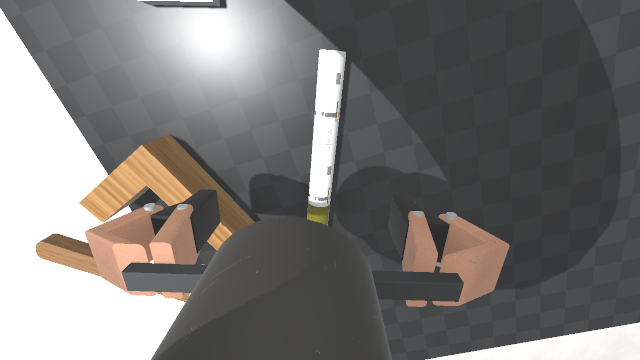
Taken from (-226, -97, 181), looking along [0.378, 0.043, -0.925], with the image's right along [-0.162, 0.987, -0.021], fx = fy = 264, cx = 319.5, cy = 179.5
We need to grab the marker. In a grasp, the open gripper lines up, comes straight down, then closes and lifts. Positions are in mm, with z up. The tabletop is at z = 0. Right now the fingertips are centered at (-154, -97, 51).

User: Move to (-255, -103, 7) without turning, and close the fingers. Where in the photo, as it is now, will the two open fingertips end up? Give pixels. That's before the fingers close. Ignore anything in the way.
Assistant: (240, 13) and (409, 16)

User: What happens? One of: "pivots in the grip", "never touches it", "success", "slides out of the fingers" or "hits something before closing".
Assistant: never touches it
